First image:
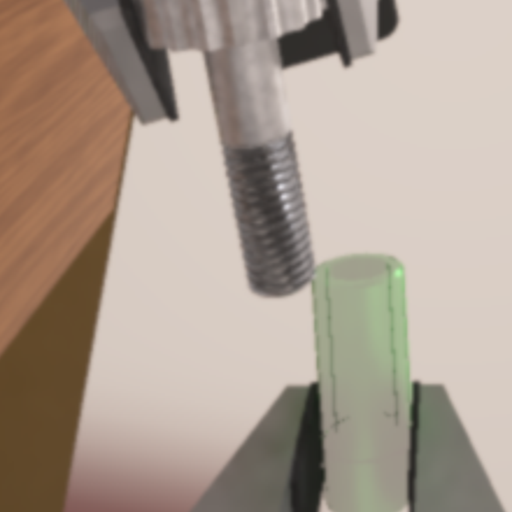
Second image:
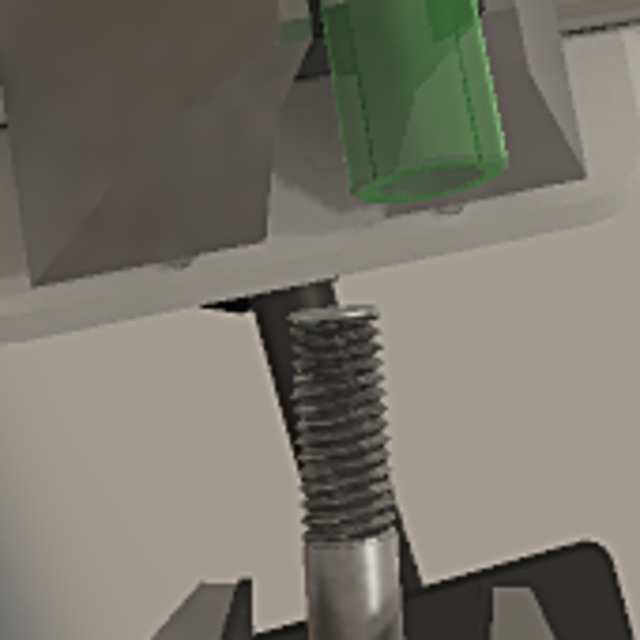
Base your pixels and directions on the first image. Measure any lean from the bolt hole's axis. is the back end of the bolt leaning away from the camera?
no

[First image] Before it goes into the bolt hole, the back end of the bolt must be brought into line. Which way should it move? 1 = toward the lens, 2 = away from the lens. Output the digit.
2

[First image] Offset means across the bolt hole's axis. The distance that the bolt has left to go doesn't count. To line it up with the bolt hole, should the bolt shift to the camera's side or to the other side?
the other side

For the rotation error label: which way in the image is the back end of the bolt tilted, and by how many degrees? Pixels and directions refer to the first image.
Left, 5.3°

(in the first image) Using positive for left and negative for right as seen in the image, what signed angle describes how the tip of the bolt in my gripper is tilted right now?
-5.3°

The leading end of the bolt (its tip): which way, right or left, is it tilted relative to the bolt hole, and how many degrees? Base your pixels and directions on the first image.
Right, 5.3°

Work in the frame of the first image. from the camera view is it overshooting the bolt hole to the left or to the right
to the left
